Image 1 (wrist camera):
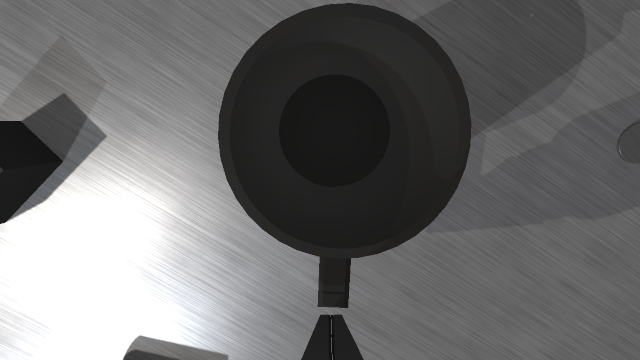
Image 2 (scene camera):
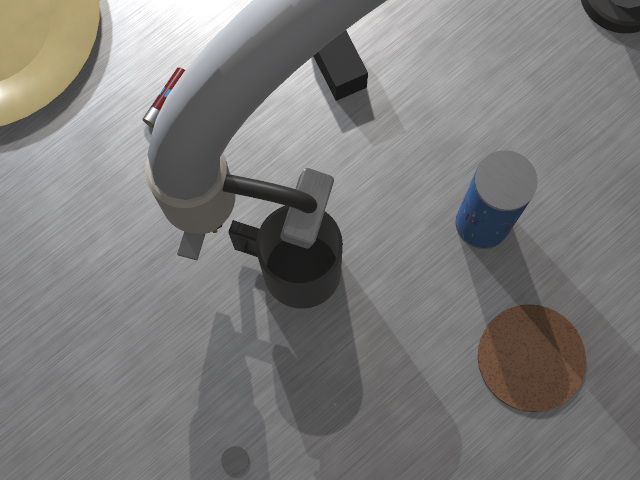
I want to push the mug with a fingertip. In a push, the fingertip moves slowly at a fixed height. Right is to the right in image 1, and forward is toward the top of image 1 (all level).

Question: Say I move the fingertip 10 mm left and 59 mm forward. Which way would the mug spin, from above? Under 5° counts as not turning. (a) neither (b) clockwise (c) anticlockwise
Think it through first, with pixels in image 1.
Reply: The push goes from (331, 325) to (309, 204).
In image 1, it goes mostly up.
The center of mass is at (335, 147). Projected to the push's height, it's at (338, 152).
The push's line passes left of the center of mass.
Pushing up, left of the center of mass, turns it clockwise.
Answer: b
